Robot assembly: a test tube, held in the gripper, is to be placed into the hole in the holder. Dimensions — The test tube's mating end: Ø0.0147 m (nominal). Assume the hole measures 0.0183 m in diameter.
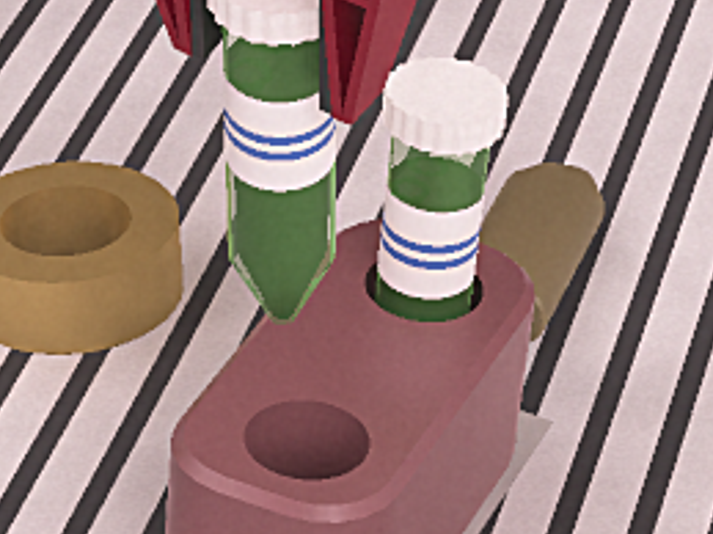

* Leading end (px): (282, 315)
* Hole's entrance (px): (307, 439)
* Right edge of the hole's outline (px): (370, 445)
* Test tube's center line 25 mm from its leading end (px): (281, 187)
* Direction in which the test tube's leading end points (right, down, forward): [-0.05, 0.70, 0.71]
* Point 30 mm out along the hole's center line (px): (322, 271)
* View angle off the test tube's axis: 43 degrees
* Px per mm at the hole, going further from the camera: 4.4
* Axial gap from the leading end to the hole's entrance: 23.3 mm
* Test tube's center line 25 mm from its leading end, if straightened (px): (295, 168)
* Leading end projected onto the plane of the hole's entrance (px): (271, 445)
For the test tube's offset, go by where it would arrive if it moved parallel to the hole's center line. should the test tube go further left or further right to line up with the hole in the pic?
further right
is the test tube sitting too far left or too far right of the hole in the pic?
too far left
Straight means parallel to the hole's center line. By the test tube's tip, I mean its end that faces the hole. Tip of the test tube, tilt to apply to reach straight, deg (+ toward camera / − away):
10°
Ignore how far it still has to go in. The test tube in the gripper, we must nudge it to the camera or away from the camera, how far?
Away from the camera, 2.0 mm.
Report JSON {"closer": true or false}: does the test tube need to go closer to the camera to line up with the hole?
{"closer": false}
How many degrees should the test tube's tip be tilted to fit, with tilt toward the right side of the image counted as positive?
-4°
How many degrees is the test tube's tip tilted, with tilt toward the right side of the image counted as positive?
4°
